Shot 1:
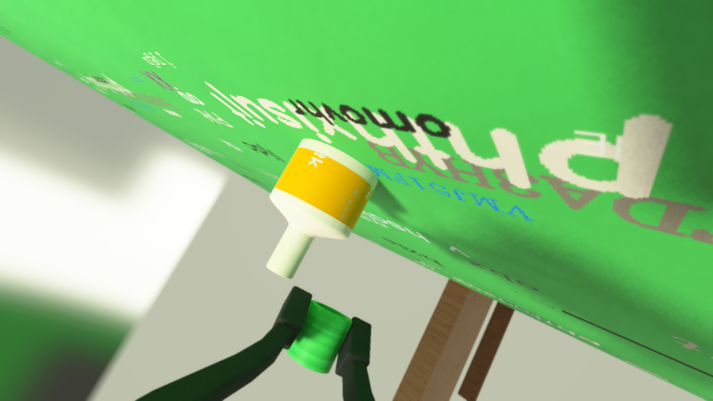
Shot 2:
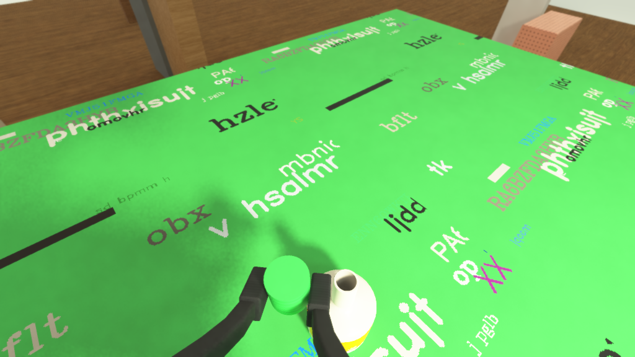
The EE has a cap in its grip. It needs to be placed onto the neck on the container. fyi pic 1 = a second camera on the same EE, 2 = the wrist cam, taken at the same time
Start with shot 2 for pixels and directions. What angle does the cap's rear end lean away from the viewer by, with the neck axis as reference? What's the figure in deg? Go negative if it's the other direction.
-4.2
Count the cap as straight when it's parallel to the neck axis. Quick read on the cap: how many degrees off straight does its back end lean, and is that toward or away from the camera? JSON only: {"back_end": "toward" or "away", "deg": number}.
{"back_end": "toward", "deg": 4.2}
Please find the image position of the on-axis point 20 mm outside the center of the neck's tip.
(351, 258)
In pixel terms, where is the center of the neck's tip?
(346, 280)
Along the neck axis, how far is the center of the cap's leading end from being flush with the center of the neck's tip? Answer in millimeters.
2.0 mm
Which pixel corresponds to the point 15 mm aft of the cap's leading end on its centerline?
(287, 280)
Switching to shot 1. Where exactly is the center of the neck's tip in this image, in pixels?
(279, 272)
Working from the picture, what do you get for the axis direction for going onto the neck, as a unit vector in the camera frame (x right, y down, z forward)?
[0.47, -0.87, 0.15]
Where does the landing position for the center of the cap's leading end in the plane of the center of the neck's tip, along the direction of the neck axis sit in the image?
(334, 305)
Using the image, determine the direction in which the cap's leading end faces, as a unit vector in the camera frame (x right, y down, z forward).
[0.44, -0.87, 0.22]
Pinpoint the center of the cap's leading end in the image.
(331, 310)
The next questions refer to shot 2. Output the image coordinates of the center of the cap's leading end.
(290, 293)
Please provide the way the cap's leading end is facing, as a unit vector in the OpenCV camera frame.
[0.00, 0.64, 0.77]
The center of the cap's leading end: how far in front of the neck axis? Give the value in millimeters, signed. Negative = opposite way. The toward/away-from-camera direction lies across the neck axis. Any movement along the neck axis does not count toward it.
+8.3
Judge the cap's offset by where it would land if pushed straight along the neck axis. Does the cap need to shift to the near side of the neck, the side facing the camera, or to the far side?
far
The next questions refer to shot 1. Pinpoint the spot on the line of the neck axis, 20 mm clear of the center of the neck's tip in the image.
(252, 321)
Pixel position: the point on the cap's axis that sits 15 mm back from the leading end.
(312, 351)
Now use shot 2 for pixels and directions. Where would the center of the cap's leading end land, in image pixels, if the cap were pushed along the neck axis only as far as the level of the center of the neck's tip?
(290, 295)
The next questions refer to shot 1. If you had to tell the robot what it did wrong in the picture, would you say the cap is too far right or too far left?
I'd say it's too far right.
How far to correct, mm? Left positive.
23.7 mm
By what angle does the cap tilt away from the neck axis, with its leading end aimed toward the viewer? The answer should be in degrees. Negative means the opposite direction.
-4.1
